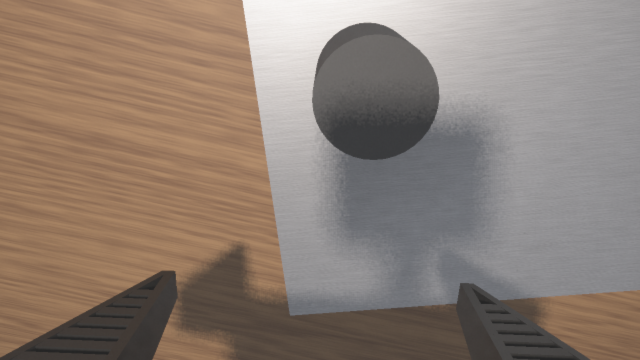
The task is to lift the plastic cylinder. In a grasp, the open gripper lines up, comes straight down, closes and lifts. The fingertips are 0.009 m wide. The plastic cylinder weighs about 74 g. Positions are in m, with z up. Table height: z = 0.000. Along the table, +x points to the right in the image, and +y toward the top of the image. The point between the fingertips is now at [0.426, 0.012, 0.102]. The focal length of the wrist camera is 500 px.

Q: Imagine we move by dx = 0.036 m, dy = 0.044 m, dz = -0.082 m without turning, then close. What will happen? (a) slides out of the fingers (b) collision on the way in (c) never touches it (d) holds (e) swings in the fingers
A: d

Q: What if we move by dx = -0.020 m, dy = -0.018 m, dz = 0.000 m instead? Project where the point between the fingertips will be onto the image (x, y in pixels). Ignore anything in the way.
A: [252, 337]

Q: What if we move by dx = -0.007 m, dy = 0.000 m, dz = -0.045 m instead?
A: [302, 222]

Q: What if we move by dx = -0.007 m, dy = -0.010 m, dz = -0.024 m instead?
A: [297, 276]
